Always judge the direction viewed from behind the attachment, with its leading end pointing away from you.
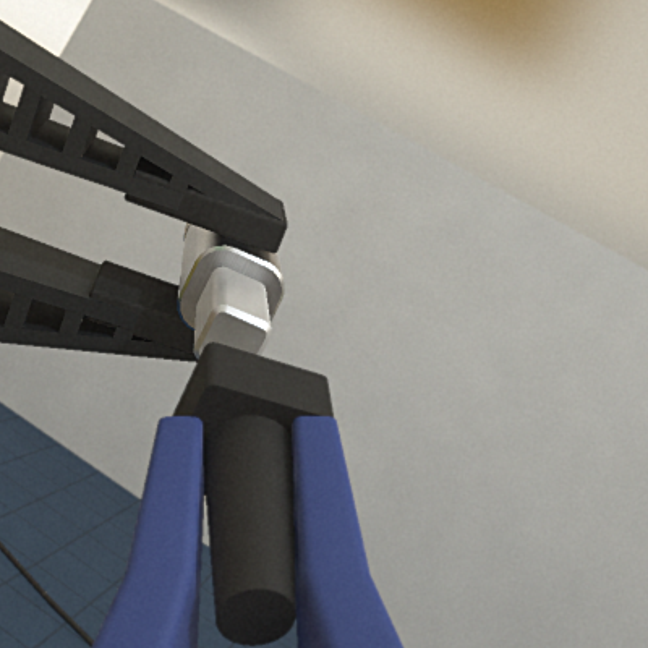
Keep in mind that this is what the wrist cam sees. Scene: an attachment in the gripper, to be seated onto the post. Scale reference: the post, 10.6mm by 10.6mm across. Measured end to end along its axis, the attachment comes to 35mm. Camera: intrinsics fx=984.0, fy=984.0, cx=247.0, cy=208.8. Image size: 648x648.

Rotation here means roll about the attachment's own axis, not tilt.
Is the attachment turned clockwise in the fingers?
Yes
